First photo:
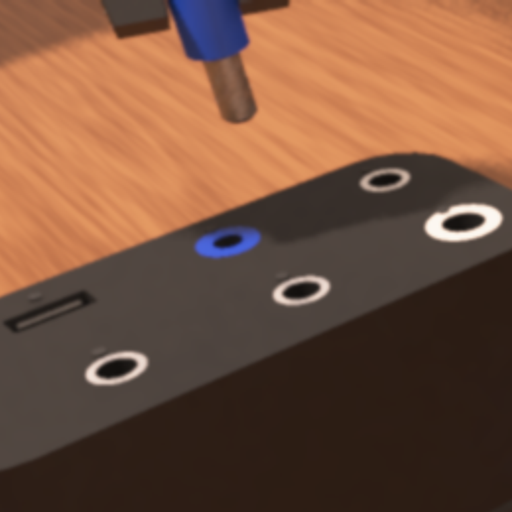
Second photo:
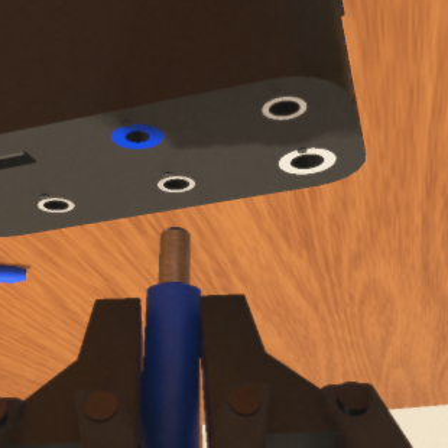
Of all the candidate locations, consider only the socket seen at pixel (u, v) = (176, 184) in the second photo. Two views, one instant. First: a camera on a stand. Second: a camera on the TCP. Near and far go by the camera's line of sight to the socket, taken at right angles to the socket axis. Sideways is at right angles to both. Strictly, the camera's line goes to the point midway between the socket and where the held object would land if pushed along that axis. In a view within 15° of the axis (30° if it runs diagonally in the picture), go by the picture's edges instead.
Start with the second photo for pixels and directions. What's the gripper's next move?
Swing the grasped connector's back end 3° right, pivoting on its tip. Move the grasped connector 21.5 mm to the far side. Then push it straight in.
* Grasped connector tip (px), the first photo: [241, 118]
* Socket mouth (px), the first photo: [301, 290]
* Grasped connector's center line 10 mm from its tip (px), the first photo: [220, 54]
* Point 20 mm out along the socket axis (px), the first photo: [268, 165]
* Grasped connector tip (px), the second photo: [175, 230]
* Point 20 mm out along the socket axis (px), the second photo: [179, 274]
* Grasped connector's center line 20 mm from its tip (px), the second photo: [172, 345]
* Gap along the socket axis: 19.1 mm
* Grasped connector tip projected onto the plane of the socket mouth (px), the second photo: [172, 136]
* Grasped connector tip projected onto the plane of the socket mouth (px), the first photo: [272, 232]

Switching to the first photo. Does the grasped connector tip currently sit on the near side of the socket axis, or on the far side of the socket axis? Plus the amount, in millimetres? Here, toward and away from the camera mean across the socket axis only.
21.4 mm to the far side

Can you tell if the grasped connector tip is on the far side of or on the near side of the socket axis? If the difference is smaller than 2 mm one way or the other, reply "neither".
Far side
